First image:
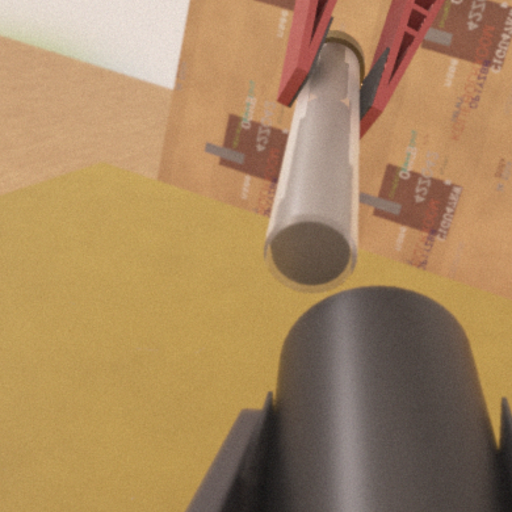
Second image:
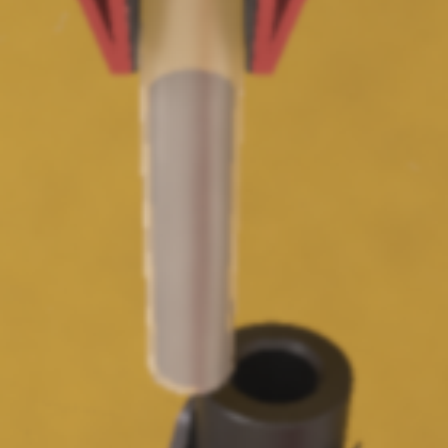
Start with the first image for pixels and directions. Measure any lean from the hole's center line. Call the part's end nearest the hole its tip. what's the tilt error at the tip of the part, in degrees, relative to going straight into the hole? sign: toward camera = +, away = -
-3°
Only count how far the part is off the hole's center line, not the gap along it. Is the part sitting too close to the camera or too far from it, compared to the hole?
Too close
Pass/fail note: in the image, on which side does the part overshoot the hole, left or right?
Left
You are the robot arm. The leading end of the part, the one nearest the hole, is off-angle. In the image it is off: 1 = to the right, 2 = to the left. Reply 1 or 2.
2
